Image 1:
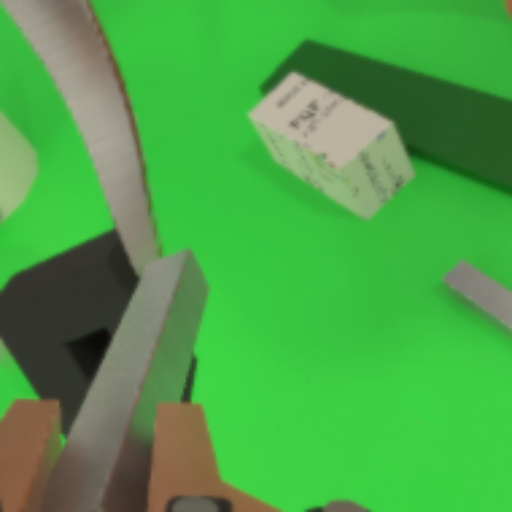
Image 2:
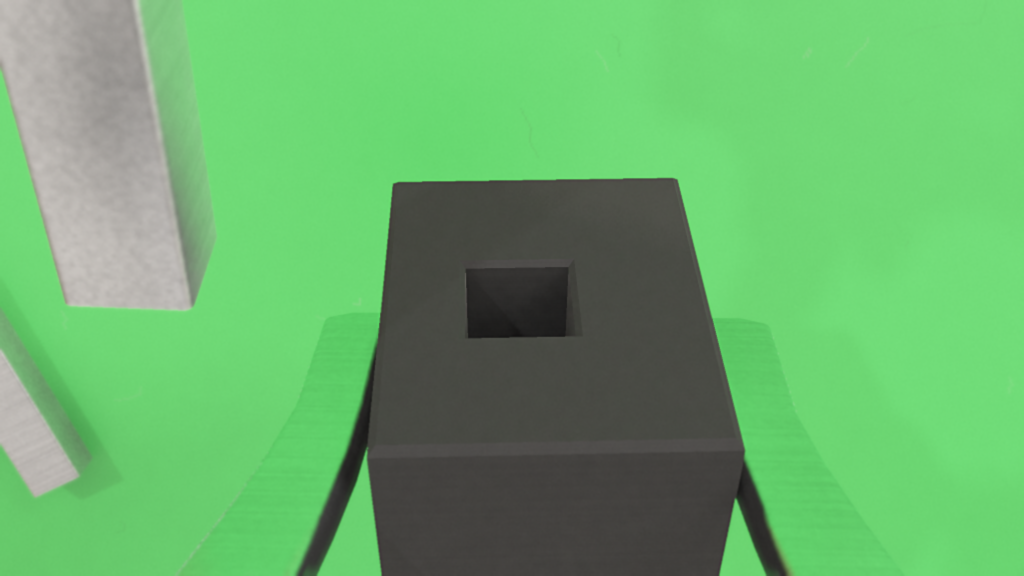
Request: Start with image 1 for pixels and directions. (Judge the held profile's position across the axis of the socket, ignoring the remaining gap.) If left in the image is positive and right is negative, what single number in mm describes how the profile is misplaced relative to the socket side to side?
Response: -11.3 mm
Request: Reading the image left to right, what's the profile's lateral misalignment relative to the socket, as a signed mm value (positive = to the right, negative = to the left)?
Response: +11.3 mm
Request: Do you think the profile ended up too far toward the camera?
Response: Yes
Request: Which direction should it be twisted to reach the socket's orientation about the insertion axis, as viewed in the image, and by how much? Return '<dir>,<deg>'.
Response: counterclockwise,2
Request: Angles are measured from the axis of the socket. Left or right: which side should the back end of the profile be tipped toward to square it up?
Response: Right
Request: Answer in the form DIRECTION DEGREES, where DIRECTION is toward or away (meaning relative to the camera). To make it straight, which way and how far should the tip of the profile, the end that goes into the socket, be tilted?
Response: away 2
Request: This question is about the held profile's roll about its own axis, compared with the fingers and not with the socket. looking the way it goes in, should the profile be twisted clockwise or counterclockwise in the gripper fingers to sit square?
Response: clockwise
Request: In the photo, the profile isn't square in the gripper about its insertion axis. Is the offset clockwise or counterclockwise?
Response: Counterclockwise
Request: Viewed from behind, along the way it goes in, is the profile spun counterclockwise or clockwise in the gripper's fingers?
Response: counterclockwise
